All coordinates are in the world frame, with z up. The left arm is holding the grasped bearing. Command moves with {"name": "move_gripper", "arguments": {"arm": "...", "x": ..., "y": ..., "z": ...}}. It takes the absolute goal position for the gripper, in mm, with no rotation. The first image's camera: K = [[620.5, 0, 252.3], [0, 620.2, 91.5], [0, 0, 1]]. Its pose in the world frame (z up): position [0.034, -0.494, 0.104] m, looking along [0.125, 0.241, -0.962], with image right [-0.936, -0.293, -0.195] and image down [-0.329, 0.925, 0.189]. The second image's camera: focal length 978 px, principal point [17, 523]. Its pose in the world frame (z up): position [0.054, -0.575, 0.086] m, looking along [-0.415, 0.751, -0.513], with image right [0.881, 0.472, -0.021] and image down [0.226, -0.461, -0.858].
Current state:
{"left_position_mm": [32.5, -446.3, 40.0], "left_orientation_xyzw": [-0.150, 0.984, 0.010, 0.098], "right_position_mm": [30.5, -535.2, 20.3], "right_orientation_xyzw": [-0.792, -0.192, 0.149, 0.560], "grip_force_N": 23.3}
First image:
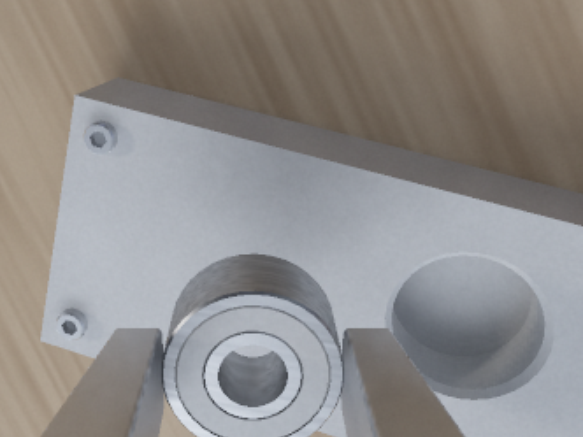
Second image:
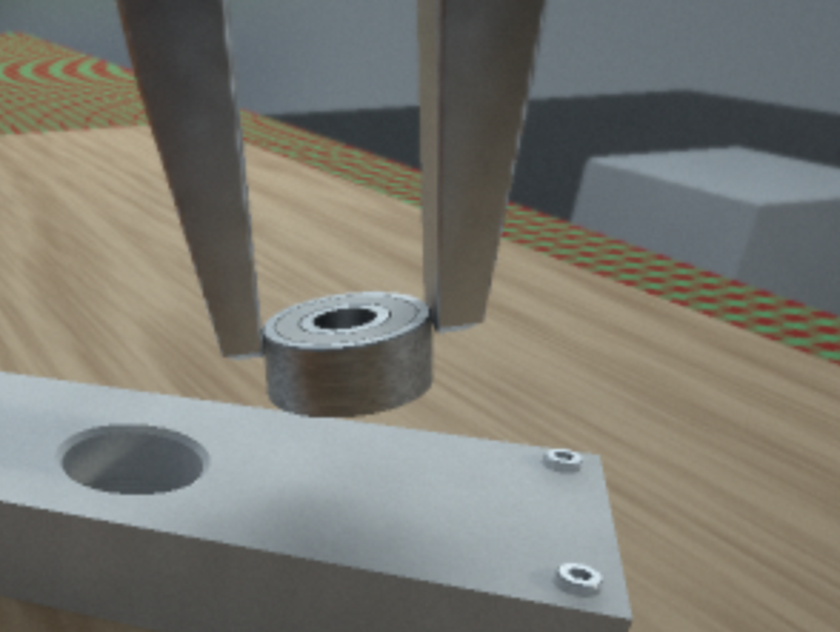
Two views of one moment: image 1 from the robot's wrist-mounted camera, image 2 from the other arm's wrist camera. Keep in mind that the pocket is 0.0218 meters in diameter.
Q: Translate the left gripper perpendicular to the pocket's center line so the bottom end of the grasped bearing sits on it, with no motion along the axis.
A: {"name": "move_gripper", "arguments": {"arm": "left", "x": 3.0, "y": -449.1, "z": 40.0}}

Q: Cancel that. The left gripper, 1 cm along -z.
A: {"name": "move_gripper", "arguments": {"arm": "left", "x": 32.5, "y": -446.3, "z": 30.0}}
